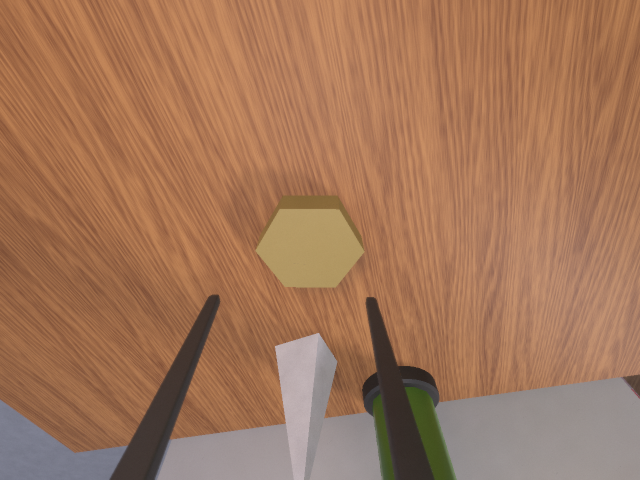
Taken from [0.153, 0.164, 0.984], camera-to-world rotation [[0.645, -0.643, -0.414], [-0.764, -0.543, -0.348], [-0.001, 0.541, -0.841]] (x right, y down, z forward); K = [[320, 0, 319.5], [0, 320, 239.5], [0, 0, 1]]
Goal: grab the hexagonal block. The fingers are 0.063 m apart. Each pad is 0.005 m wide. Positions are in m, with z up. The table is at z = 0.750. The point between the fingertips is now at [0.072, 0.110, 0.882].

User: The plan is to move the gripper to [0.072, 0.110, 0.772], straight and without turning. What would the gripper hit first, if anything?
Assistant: Nothing

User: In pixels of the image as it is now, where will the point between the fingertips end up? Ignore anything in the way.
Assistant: [303, 193]

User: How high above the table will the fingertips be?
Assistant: 0.022 m
